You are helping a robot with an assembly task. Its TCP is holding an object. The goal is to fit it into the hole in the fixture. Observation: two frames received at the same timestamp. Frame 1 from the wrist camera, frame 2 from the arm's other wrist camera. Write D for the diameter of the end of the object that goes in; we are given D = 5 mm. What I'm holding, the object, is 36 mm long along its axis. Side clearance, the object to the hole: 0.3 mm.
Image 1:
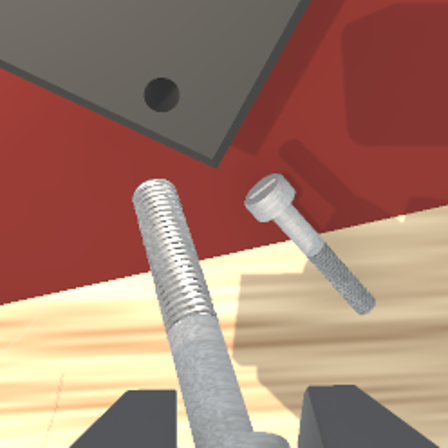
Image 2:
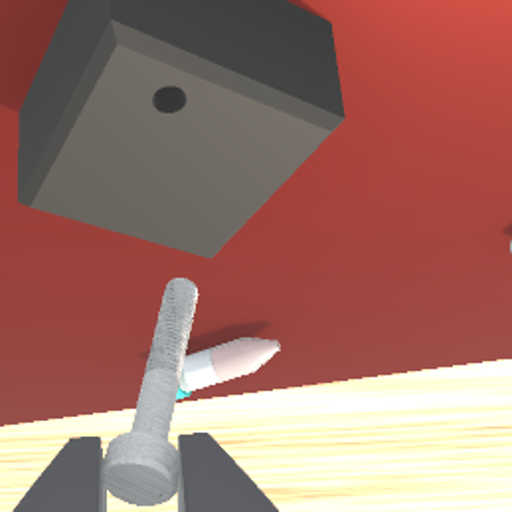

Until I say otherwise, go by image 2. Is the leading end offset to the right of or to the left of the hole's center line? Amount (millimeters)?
Right, 0.2 mm
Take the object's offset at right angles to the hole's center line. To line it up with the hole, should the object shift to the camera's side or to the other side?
the other side
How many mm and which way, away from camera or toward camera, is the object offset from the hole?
1.0 mm toward the camera.
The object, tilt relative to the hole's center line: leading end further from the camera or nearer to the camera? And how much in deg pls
Further, 19 degrees
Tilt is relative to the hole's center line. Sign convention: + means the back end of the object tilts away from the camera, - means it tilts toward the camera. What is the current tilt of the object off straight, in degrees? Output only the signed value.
-19
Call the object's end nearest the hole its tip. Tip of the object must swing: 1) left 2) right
1
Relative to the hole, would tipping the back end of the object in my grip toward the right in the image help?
Yes
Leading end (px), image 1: (154, 194)
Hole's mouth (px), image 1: (161, 95)
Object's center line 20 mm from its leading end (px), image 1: (196, 341)
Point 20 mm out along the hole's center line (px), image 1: (158, 137)
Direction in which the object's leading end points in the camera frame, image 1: [-0.25, -0.65, 0.72]
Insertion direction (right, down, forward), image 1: [-0.05, -0.39, 0.92]
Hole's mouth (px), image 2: (169, 100)
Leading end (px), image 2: (181, 290)
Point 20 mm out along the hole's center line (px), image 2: (175, 202)
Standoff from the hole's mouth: 36.2 mm
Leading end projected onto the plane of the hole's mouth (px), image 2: (170, 95)
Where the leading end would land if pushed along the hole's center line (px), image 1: (161, 101)
